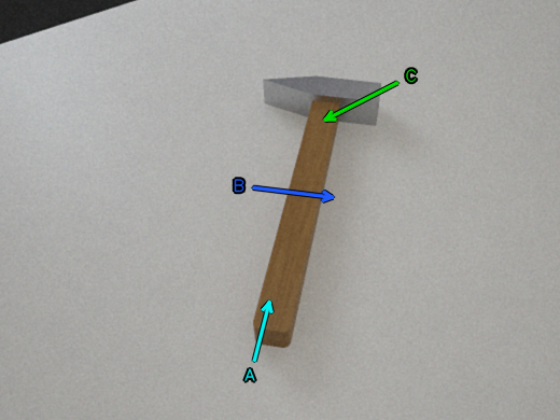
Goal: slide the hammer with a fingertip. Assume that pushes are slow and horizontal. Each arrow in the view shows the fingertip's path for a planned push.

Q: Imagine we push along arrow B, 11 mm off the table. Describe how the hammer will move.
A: It slides, and turns counterclockwise by about 20° (seen from above).
